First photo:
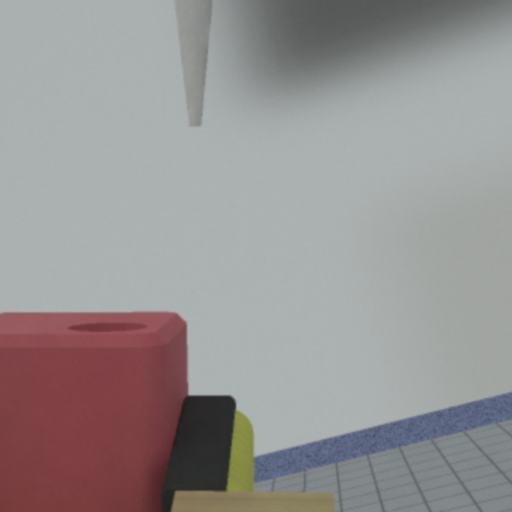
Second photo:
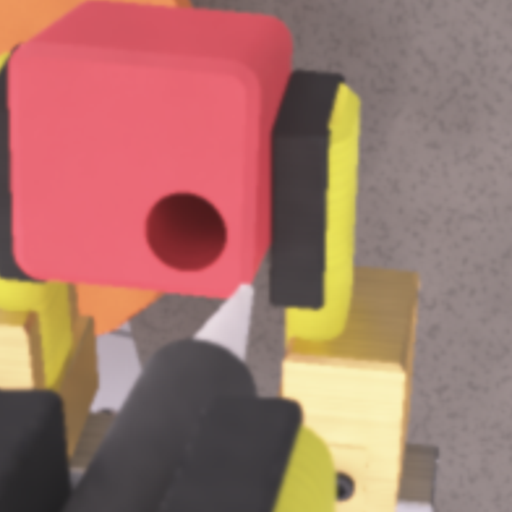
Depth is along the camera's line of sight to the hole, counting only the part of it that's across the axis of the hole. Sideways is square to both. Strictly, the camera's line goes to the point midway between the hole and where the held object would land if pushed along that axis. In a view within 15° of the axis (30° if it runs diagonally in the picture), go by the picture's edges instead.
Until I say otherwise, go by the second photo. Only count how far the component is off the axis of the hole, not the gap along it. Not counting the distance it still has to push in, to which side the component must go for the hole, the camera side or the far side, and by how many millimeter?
To the far side, 8.5 mm.

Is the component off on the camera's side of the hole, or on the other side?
the camera's side

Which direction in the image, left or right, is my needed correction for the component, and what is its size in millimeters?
Left, 10.9 mm
